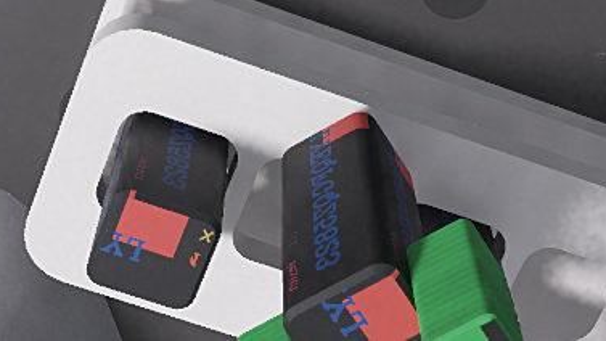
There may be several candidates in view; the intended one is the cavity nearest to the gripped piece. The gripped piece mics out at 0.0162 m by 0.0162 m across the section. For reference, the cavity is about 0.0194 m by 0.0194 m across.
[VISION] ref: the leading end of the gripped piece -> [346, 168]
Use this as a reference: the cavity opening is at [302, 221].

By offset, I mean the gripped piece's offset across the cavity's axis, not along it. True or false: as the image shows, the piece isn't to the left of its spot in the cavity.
True

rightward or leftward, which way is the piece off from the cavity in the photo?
rightward

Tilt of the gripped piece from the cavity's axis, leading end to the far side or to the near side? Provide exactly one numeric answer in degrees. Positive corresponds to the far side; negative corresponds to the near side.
0
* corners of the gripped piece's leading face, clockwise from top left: [282, 154], [363, 109], [410, 181], [330, 224]
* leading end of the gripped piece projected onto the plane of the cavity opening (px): [346, 162]

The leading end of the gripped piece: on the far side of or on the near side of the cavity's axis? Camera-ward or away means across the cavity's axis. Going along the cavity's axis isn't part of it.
near side

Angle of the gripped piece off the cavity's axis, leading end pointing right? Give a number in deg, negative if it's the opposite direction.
0
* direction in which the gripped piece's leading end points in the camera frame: [-0.01, -0.29, 0.96]

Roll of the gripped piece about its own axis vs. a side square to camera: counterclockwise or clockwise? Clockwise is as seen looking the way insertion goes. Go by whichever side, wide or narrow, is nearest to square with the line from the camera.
counterclockwise
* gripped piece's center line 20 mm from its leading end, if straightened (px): [354, 239]
